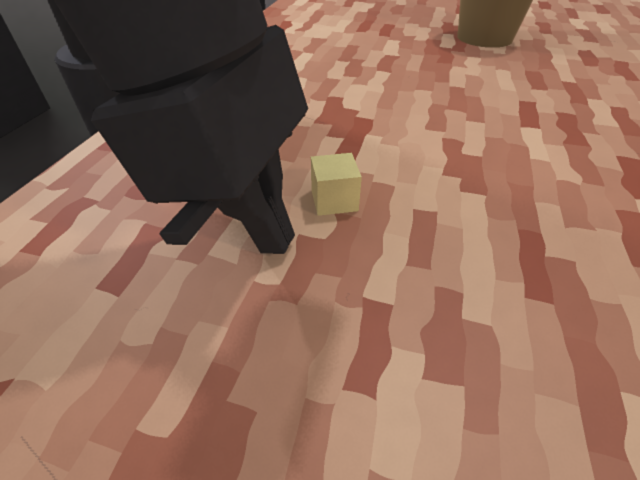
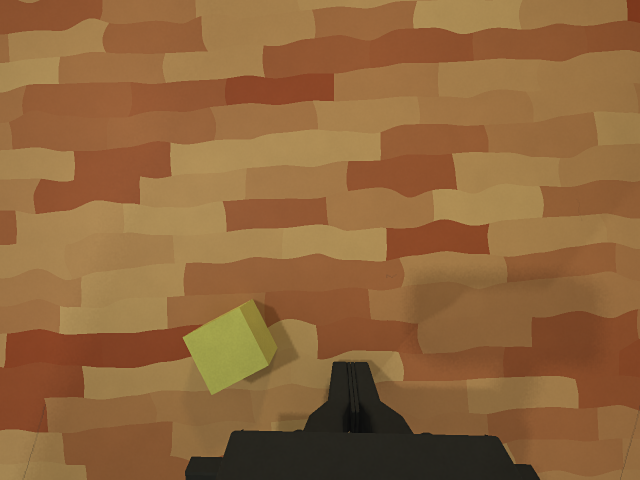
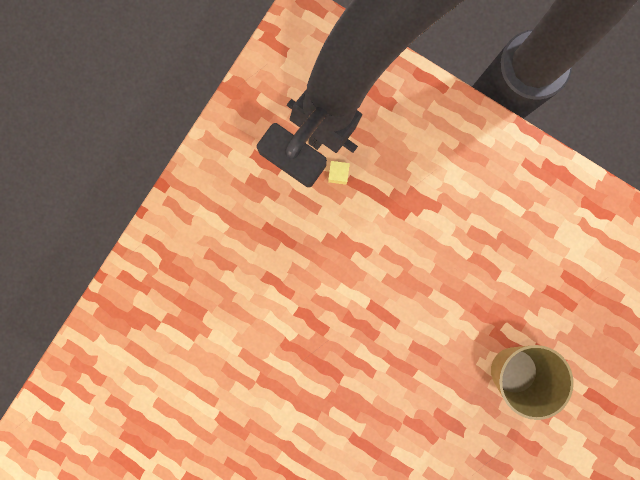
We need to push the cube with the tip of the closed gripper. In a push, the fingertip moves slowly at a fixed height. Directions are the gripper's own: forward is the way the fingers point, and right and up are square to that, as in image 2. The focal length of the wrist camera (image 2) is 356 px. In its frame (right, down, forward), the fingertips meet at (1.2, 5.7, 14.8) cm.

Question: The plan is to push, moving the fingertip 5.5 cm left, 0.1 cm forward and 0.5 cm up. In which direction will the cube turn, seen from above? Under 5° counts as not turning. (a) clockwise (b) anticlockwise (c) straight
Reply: a
